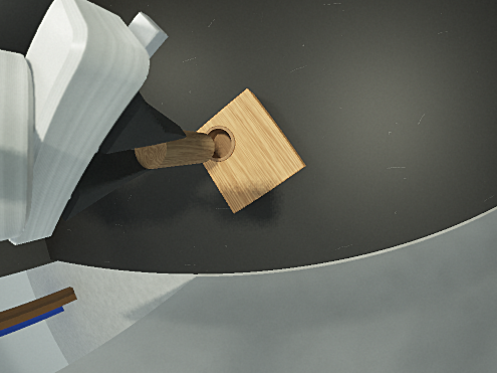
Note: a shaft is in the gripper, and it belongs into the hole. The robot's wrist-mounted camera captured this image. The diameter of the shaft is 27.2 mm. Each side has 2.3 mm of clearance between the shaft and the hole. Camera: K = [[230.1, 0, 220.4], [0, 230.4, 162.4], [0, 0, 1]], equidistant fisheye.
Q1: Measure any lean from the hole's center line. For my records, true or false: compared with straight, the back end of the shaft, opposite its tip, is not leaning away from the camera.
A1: True
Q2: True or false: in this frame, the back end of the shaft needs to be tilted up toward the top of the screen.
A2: True
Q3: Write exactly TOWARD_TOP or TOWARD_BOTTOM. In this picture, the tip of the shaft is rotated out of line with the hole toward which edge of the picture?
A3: TOWARD_TOP
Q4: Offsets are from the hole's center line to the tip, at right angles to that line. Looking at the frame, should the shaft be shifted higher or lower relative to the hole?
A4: Higher
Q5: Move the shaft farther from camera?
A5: Yes
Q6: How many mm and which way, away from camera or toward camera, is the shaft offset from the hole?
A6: 3.4 mm toward the camera.
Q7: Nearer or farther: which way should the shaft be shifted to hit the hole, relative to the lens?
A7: Farther
